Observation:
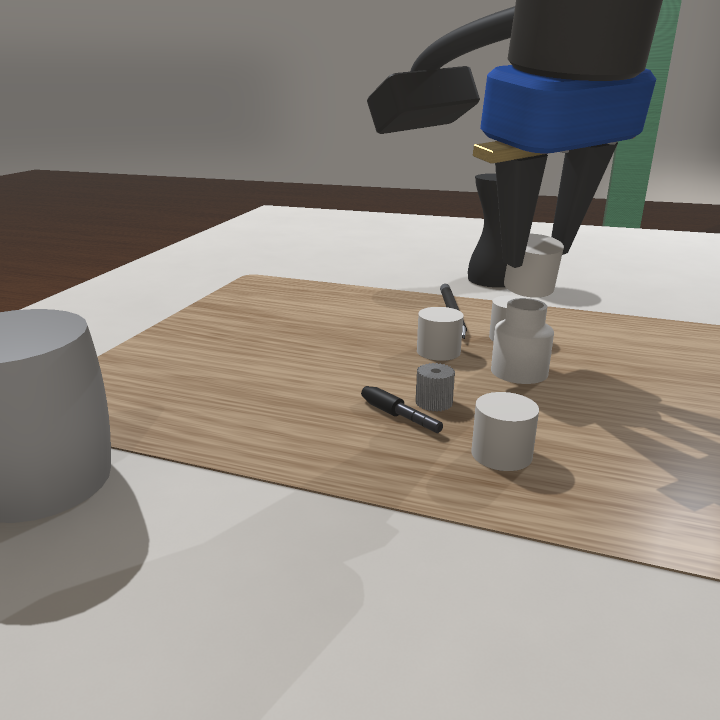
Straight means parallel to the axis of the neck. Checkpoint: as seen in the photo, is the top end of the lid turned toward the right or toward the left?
right
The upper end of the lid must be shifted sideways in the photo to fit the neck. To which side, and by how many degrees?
Left, 4°
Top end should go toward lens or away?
away
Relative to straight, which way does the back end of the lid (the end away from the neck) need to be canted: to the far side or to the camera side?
Far side
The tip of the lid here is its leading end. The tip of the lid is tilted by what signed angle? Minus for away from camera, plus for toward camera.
-9°
